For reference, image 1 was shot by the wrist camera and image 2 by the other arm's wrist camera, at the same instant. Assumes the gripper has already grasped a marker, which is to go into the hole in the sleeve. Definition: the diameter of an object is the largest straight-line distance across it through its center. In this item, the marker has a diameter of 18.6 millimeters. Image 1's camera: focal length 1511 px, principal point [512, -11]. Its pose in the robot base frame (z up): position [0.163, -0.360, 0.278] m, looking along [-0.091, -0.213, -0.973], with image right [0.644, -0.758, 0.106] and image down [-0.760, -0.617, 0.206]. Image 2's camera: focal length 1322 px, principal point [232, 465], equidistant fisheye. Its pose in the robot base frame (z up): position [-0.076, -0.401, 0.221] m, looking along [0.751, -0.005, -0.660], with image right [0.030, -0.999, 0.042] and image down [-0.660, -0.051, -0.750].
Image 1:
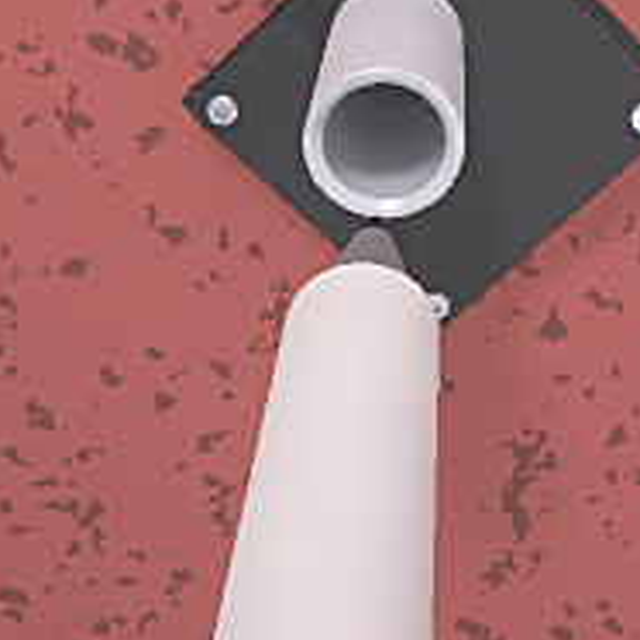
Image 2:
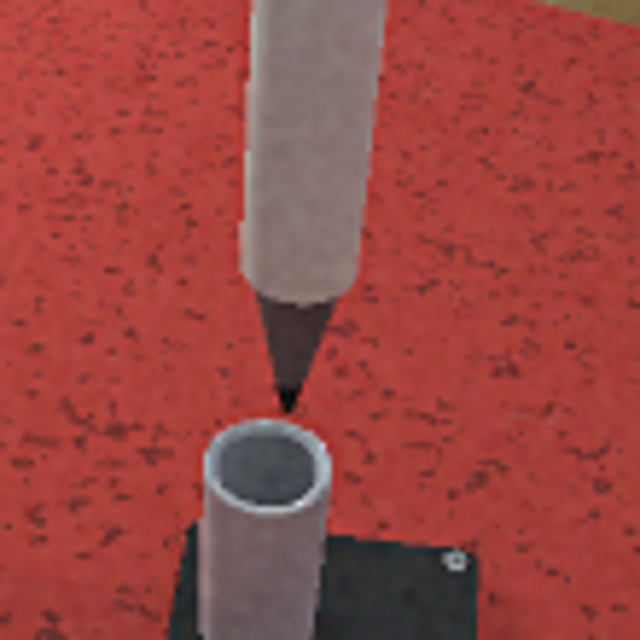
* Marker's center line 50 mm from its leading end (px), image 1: [352, 413]
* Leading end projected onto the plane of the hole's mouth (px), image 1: [382, 171]
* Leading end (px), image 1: [376, 220]
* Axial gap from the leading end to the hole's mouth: 17.9 mm
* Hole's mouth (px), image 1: [383, 144]
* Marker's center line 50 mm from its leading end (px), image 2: [306, 175]

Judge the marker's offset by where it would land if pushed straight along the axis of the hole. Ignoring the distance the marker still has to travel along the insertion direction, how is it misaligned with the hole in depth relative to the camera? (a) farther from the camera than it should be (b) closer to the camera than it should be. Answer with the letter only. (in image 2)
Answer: b

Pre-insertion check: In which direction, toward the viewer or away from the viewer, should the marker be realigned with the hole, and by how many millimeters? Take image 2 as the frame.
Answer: Away from the viewer, 3.4 mm
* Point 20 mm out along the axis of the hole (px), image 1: [377, 198]
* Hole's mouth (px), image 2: [268, 464]
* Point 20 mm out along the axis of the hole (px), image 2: [273, 387]
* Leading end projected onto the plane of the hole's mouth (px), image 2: [281, 479]
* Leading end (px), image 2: [287, 410]
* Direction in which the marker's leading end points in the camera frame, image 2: [-0.03, 0.68, 0.73]

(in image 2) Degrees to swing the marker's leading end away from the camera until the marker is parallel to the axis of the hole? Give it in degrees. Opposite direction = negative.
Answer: 0

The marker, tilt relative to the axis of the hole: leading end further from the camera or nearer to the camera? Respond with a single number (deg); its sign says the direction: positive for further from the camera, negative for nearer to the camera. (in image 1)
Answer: 0

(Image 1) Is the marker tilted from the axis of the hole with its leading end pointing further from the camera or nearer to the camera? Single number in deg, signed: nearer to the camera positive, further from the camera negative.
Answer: 0
